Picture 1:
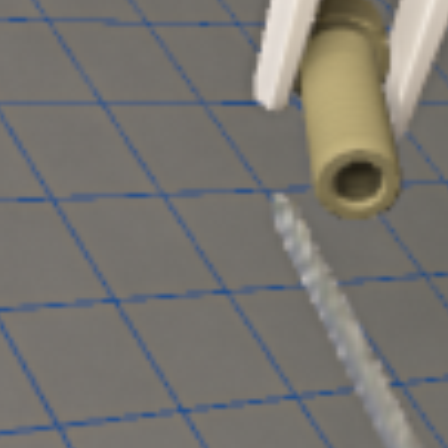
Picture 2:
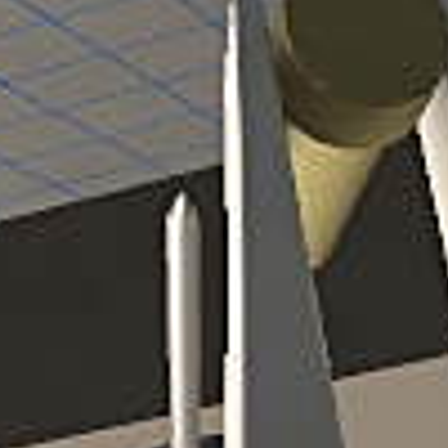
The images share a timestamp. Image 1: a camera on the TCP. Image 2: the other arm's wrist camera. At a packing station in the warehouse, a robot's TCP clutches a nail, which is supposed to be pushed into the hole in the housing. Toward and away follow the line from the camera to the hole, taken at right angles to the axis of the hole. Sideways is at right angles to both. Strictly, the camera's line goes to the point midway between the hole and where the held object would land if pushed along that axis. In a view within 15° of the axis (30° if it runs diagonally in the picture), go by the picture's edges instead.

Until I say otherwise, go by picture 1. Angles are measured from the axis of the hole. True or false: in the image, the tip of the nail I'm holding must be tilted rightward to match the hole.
True

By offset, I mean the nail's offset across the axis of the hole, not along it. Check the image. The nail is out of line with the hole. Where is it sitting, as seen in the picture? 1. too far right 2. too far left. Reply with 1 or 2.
2

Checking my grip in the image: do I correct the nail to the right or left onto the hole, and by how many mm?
Right, 8 mm

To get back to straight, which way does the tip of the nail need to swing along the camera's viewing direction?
Toward the camera

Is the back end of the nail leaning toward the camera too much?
Yes

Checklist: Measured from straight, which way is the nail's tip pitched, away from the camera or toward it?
The tip is pitched 3° away from the camera.
